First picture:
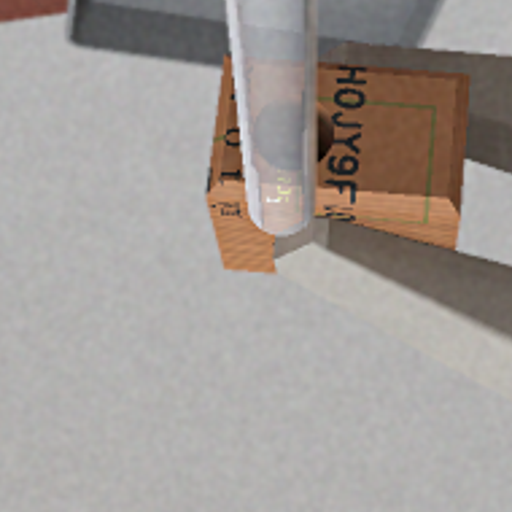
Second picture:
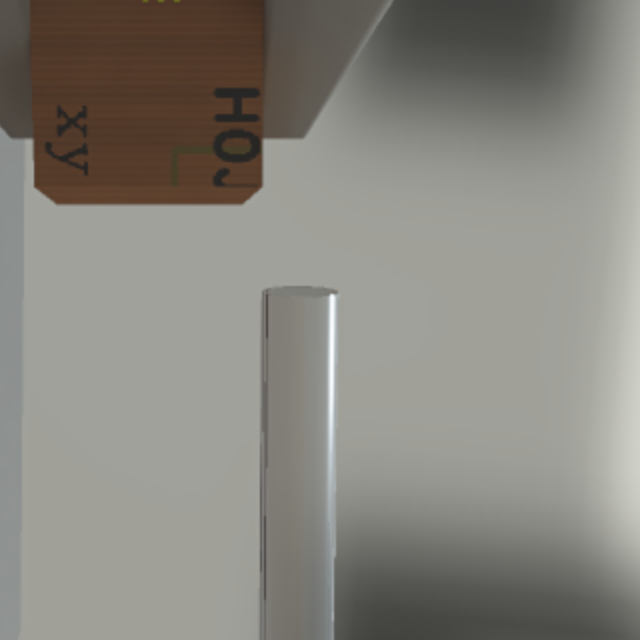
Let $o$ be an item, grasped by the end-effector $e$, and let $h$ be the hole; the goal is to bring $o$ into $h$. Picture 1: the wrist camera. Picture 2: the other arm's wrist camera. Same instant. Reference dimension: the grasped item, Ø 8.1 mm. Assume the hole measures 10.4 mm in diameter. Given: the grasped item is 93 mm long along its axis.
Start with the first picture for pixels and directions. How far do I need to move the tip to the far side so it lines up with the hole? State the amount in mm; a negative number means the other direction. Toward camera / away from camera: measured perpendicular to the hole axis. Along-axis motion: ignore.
13.4

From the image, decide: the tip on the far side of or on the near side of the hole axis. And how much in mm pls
near side, 13.4 mm

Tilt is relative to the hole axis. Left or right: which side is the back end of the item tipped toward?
Right

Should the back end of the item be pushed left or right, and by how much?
Left, 2°
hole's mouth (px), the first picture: [293, 132]
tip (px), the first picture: [281, 203]
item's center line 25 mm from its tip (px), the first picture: [277, 122]
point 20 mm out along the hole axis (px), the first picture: [286, 67]
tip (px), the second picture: [300, 291]
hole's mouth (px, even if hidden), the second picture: [170, 184]
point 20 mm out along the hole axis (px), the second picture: [171, 371]
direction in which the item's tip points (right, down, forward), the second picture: [0.00, -0.99, -0.14]
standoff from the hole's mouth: 11.2 mm
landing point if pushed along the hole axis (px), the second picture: [301, 184]
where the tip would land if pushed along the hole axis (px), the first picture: [286, 234]
